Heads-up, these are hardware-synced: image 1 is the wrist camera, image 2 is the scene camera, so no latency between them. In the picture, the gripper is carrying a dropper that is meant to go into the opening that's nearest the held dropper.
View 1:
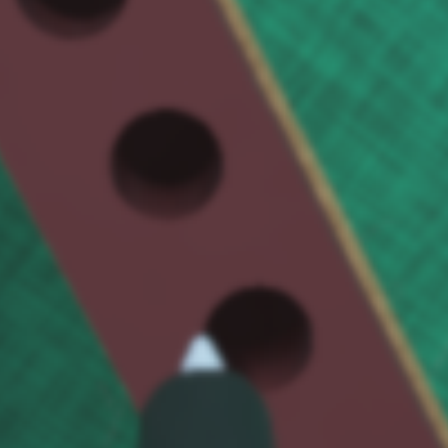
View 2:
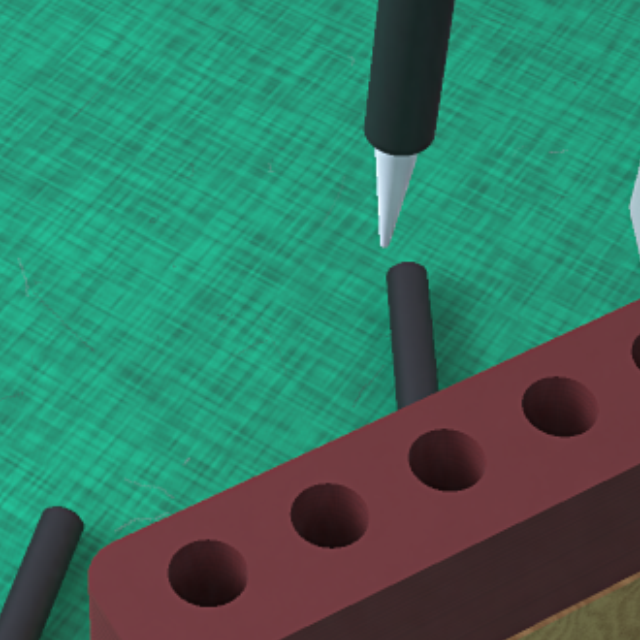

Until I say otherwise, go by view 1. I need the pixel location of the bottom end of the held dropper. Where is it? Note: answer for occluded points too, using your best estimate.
(201, 345)
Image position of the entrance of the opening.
(166, 164)
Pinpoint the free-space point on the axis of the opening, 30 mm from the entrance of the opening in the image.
(165, 208)
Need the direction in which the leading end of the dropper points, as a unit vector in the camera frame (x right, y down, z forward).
[0.00, -0.23, 0.97]
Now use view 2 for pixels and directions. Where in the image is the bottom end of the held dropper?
(384, 244)
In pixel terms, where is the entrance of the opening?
(329, 515)
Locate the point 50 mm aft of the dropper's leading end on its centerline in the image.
(413, 23)
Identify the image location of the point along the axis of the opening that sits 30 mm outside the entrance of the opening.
(340, 423)
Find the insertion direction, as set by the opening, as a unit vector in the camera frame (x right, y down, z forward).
[0.00, 0.60, 0.80]
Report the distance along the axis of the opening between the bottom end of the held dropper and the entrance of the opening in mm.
75.2 mm
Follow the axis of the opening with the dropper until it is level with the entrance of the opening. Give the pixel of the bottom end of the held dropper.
(351, 499)
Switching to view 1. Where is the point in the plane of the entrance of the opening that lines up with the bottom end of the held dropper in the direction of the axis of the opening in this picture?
(194, 198)
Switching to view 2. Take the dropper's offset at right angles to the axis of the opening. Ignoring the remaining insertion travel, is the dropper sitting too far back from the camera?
Yes.
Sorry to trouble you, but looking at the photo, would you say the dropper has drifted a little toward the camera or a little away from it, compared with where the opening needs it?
away
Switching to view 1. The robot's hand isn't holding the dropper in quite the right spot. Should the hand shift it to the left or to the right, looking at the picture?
It should shift it to the left.
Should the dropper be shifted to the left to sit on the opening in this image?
Yes
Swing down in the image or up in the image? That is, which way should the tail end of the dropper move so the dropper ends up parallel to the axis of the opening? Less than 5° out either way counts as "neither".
neither
